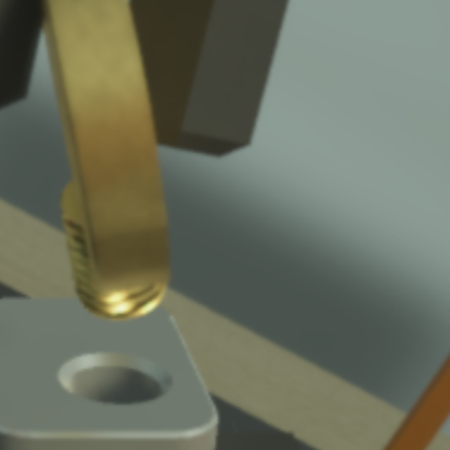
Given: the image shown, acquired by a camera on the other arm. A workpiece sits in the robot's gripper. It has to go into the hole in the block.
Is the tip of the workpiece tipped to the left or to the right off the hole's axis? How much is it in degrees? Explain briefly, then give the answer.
Tip at (121, 289)
30 mm back along its center line: (86, 61)
If it were straight, that would be at (140, 10)
The difference has a component of 48.0 px to the left
At about 10.62 px/mm, that's 48.0 / 10.62 = 4.5 mm
Its rear end leans asin(4.5 / 30) = 9° that way, so its tip points to the right
So: right, 9°
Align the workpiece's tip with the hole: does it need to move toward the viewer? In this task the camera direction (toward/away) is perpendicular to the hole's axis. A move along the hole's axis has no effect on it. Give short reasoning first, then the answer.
Tip at (121, 289), hole at (114, 377)
Gap along the axis ≈ 11.8 mm
Pushed straight in, it lands at (115, 385)
Its miss has a component of 8.2 px toward the viewer
Scale that way ≈ 3.94 px/mm
Offset = 8.2 / 3.94 = 2.1 mm
So: no
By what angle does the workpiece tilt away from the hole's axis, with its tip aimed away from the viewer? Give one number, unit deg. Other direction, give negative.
24
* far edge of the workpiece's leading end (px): (120, 259)
